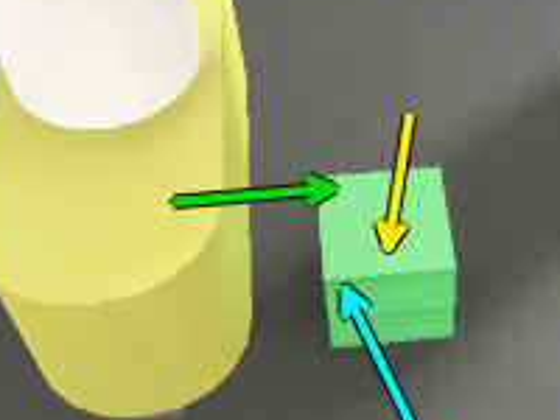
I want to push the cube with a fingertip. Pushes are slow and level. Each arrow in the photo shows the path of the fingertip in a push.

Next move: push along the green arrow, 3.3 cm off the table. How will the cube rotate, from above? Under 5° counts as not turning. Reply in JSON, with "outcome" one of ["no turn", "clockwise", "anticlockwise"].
{"outcome": "clockwise"}
